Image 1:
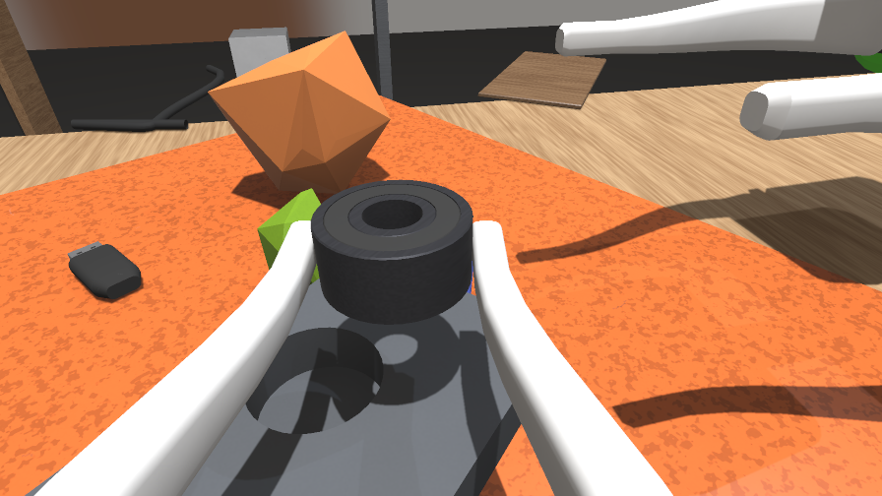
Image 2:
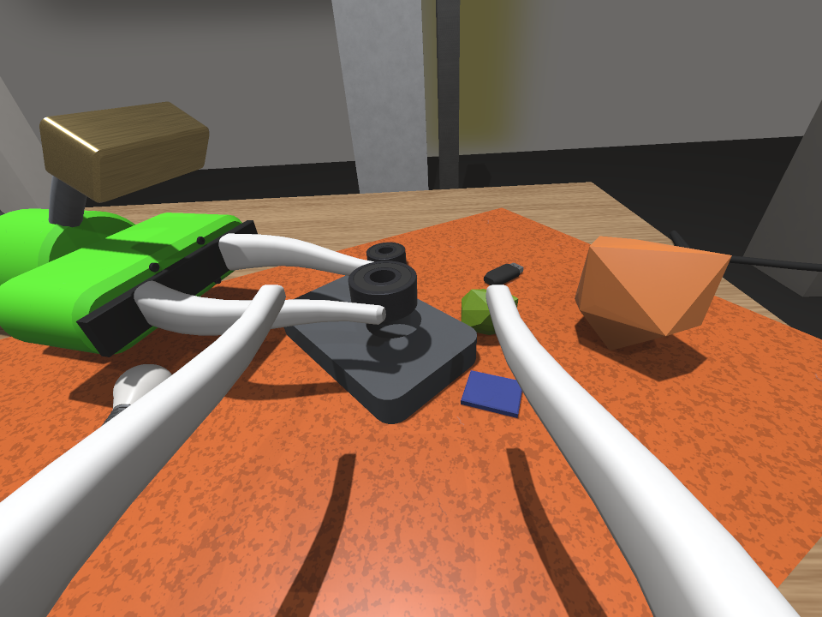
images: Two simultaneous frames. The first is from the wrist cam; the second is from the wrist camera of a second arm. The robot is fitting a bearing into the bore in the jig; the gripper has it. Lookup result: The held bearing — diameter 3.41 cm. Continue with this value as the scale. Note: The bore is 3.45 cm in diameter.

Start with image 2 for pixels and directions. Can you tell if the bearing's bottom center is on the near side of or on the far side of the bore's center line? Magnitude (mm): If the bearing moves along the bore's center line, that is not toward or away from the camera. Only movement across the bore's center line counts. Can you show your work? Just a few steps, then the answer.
Image 2: bottom at [384, 302], bore at [393, 320]
Image 1: bottom at [396, 274], bore at [314, 374]
Let g be the gap along the axis, d the offset away from image 2's camera, and s the offset to the right in image 2
s ≈ -3.7 mm
In image 2 it looks 9.7 mm out along the axis: 0.81 g + 0.59 d + 0.01 s = 9.7
In image 1 it looks 22.0 mm across the axis (right is positive): -1.0 d - 0.03 s = 22.0
Solving: g = 28.0 mm, d = -21.9 mm
Answer: 21.9 mm to the near side
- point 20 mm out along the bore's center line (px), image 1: [302, 315]
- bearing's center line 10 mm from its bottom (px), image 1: [394, 237]
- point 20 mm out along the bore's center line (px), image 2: [390, 293]
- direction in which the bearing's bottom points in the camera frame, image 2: [0.03, 0.83, 0.55]
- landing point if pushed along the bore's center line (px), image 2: [390, 344]
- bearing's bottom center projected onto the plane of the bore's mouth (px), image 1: [402, 361]
